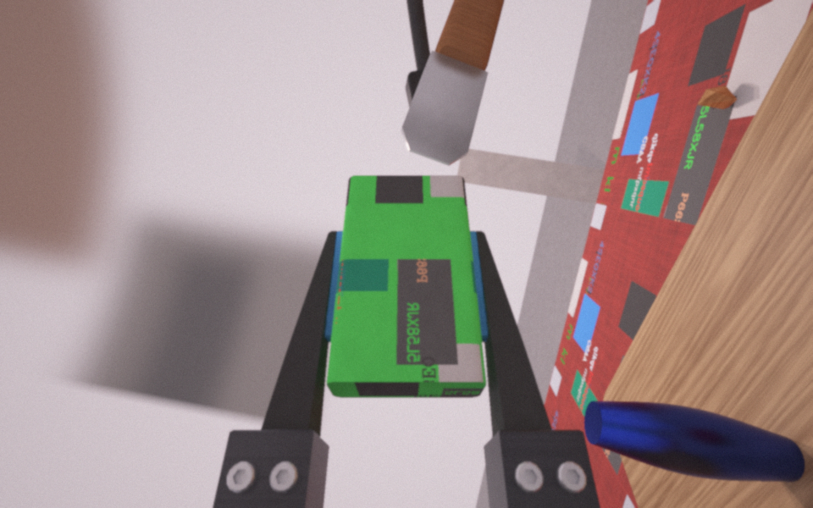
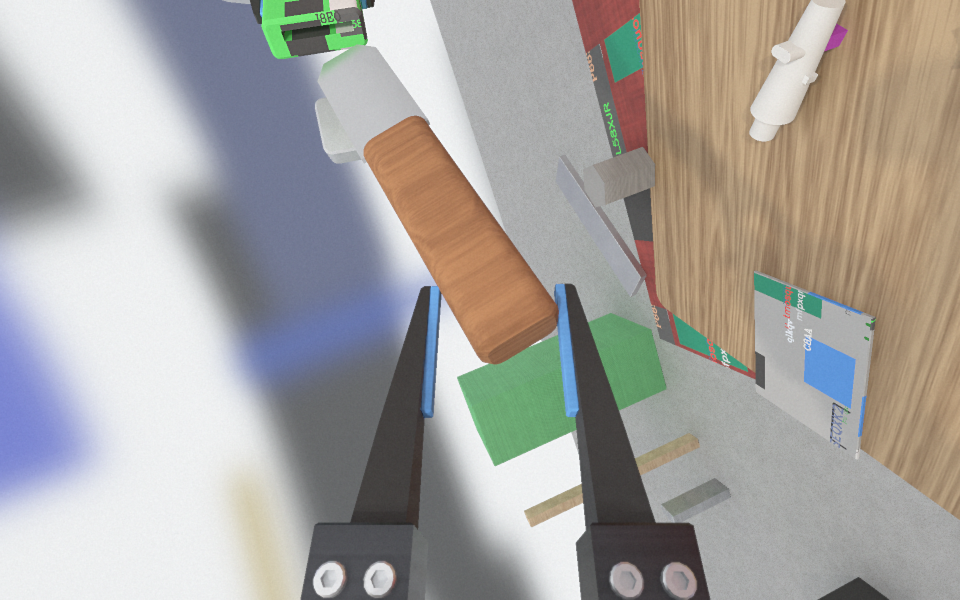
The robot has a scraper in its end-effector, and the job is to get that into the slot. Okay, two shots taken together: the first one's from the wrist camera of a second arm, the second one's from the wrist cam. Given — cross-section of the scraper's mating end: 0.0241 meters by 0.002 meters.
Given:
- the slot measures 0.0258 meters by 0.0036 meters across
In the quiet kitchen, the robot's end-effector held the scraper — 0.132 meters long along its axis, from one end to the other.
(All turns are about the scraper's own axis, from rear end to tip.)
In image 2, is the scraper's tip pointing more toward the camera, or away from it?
away
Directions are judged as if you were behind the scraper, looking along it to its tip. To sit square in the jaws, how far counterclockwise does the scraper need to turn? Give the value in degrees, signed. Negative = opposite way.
-13
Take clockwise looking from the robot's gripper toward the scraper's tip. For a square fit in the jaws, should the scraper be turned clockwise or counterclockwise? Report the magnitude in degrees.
13 degrees clockwise
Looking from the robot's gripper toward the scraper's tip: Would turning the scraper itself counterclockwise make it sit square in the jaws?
no
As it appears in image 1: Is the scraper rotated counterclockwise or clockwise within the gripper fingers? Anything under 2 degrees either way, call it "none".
clockwise
